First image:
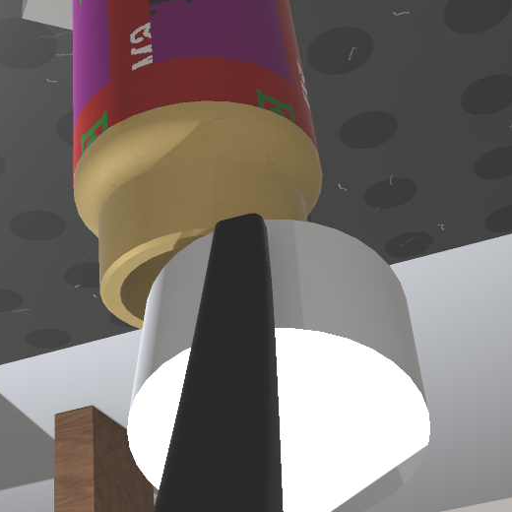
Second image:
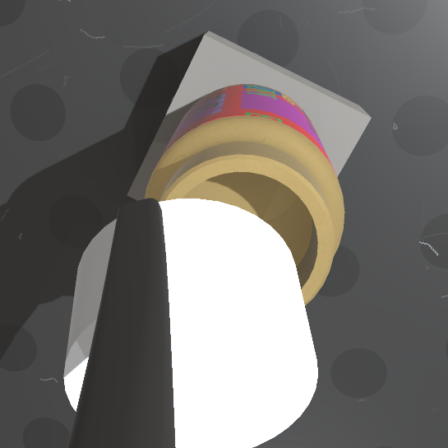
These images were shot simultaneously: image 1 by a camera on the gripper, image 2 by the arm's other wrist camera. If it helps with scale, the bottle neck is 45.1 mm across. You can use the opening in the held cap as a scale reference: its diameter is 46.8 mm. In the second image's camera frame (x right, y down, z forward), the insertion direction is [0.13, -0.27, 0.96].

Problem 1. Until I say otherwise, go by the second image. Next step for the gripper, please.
Swing the held cap's rear end 8.7° left and 20.0° closer to the camera, pivoting on its leading end. Shift the held cap 1.15 cm right and 0.77 cm closer to the camera. Then slide it straight on.
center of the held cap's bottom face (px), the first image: x=276, y=323
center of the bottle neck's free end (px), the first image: x=209, y=289
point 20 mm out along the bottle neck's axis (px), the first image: x=218, y=379
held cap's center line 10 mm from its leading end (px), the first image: x=277, y=360
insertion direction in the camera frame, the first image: [-0.12, -0.83, 0.54]
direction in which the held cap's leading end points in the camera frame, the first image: [0.01, -0.59, 0.81]
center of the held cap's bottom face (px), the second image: x=186, y=286
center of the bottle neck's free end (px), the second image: x=240, y=245
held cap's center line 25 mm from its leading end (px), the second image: x=189, y=370
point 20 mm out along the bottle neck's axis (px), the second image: x=239, y=275
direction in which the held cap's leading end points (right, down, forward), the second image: [0.01, -0.59, 0.81]
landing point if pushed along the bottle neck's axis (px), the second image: x=190, y=267
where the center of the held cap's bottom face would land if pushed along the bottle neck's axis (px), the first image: x=268, y=268
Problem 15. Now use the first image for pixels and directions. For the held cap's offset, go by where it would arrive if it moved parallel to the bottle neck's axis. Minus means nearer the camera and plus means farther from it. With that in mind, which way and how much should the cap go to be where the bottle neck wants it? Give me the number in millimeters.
+5.9 mm
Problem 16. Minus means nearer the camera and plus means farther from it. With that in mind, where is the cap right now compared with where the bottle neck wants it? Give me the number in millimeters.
-5.9 mm
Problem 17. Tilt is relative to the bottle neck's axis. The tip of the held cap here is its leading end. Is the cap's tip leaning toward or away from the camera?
It's leaning away from the camera.
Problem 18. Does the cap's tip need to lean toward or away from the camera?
It needs to lean toward the camera.
